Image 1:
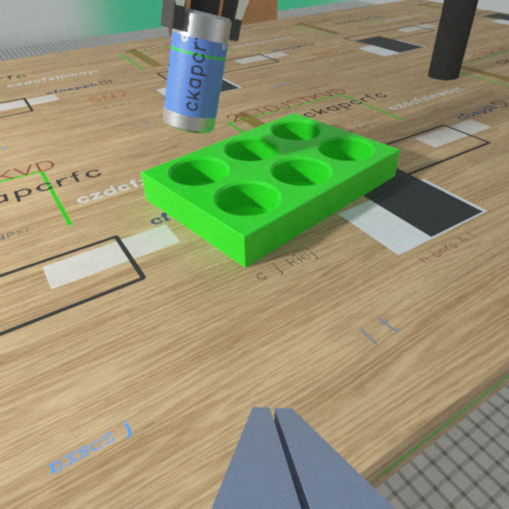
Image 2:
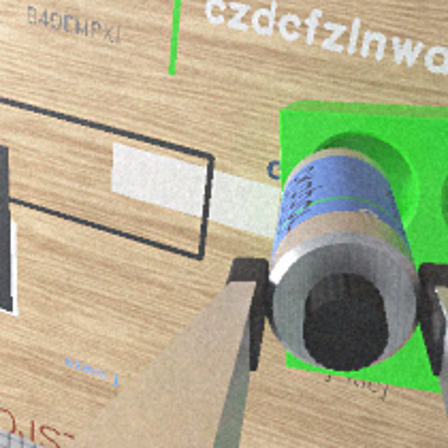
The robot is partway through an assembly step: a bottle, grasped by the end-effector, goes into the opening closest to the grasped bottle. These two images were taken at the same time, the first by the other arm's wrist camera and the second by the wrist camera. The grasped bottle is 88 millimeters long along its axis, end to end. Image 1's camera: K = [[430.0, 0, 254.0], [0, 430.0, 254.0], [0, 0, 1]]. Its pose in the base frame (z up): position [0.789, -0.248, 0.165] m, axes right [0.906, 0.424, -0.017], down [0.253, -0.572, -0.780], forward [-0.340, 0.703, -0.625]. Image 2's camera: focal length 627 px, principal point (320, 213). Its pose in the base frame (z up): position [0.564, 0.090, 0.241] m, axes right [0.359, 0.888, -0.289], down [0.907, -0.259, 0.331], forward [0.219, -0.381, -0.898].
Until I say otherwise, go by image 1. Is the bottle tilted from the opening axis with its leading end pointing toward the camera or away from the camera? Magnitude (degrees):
8 degrees toward

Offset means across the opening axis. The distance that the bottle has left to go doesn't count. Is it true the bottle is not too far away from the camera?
No

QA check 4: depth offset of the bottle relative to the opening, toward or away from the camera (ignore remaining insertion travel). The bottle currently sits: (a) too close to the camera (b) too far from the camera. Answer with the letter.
b

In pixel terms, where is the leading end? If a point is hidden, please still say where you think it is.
(188, 126)

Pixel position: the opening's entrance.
(198, 170)

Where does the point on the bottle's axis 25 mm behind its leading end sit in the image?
(193, 91)

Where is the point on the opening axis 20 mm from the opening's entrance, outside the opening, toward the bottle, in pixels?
(196, 146)

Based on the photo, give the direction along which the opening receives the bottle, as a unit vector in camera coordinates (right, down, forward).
[0.02, 0.78, 0.63]

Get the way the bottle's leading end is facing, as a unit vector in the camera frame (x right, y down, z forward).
[-0.21, 0.86, 0.46]

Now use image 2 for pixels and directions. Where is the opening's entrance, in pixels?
(359, 189)

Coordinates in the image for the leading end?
(337, 199)

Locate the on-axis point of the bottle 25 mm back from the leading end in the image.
(339, 226)

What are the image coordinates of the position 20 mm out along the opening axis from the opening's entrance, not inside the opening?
(347, 205)

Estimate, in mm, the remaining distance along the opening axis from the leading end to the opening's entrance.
34 mm

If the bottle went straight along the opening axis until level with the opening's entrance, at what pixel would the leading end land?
(359, 172)

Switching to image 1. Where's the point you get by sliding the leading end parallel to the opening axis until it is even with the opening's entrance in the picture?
(193, 167)

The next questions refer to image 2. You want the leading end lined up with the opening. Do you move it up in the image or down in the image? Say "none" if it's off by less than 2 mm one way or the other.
down
